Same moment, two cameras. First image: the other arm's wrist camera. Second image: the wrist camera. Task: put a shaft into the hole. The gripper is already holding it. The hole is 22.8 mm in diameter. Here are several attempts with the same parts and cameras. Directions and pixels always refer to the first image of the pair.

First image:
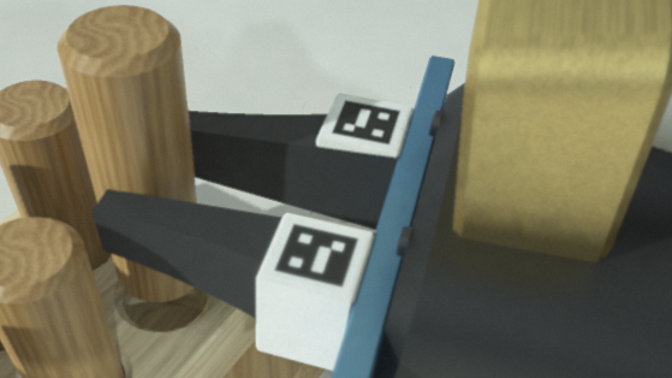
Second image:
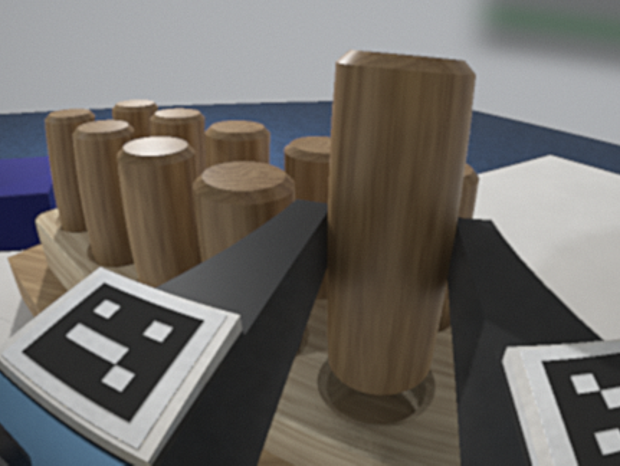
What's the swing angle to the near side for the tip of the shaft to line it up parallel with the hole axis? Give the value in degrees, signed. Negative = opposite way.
0
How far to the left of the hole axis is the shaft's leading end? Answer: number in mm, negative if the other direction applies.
-0.1
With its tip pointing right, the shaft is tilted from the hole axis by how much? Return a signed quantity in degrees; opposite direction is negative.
0
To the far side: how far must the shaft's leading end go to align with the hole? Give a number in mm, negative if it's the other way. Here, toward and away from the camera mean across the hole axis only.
-0.2

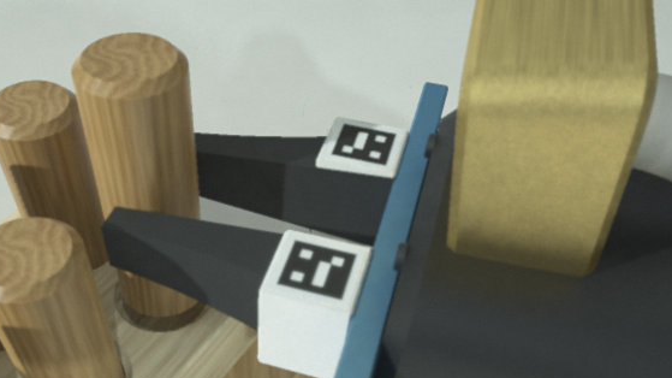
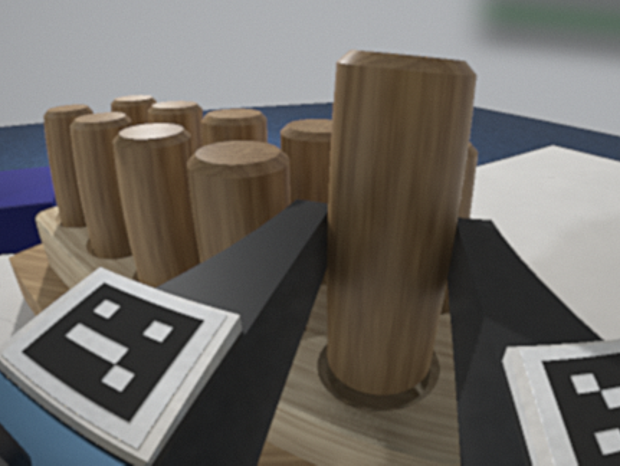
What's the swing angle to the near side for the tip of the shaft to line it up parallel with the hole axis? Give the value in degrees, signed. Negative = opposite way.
-2
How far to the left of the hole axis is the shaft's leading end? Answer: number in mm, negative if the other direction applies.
-0.2
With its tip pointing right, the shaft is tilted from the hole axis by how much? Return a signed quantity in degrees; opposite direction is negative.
-1
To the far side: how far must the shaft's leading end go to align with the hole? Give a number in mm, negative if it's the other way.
+0.1

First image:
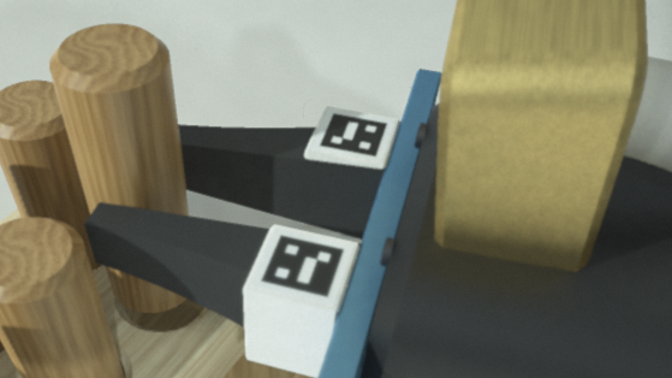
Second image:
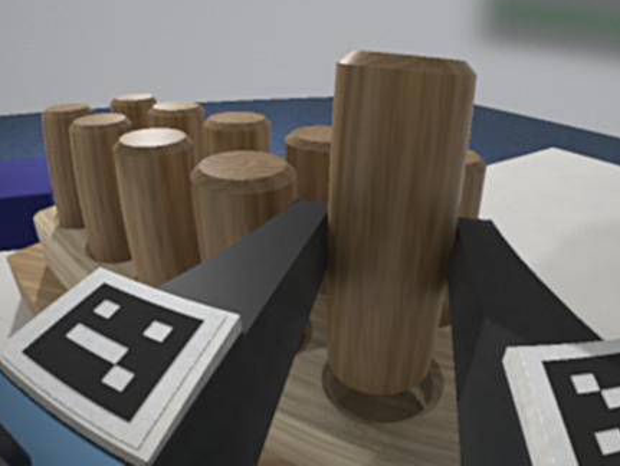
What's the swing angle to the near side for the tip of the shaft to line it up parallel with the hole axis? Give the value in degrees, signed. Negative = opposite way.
-1
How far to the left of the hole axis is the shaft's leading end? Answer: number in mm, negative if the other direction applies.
+2.0
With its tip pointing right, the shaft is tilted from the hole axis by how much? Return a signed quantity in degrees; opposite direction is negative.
0
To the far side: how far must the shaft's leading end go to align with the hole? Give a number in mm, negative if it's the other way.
+0.2
